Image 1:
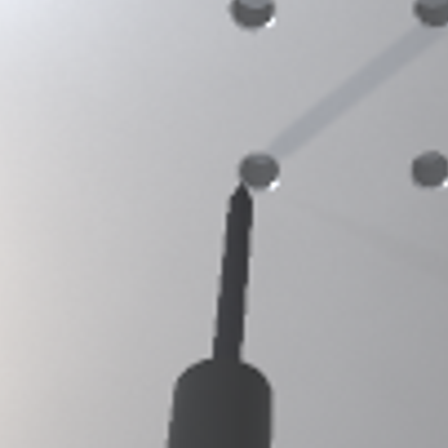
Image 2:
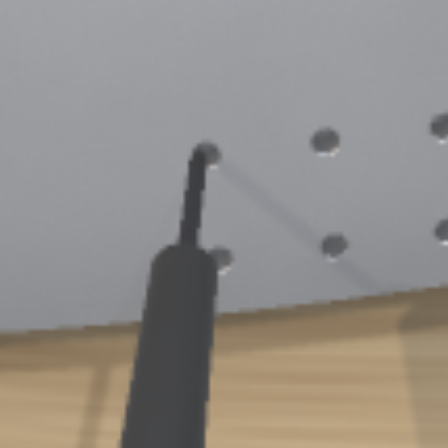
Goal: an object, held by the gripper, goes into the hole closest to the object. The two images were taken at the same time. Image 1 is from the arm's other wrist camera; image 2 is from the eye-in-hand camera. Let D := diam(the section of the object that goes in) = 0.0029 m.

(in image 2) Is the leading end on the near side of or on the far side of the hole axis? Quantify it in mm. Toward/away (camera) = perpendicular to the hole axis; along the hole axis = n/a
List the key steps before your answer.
Image 2: leading end at [199, 149], hole at [205, 156]
Image 1: leading end at [242, 183], hole at [259, 172]
Let g be the gap along the axis, d the offset away from image 2's camera, and s the offset to the right in image 2
s ≈ -0.9 mm
In image 2 it looks -1.1 mm out along the axis: 0.43 g + 0.9 d = -1.1
In image 1 it looks -1.8 mm across the axis (right is positive): 1.0 d - 0.03 s = -1.8
Solving: g = 1.3 mm, d = -1.8 mm
Answer: 1.8 mm to the near side

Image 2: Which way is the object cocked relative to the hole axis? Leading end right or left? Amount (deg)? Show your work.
Leading end at [199, 149]
50 mm back along its center line: [178, 318]
If it were straight, that would be at [205, 316]
The difference has a component of 26.8 px left
At about 7.86 px/mm, that's 26.8 / 7.86 = 3.4 mm
Its tail end leans asin(3.4 / 50) = 4° that way, so its leading end points right
Answer: 4° right
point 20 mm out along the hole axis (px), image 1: [252, 256]
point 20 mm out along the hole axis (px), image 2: [208, 213]
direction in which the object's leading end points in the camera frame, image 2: [0.03, -0.25, 0.97]
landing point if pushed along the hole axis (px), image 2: [199, 146]
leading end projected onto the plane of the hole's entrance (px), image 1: [243, 178]
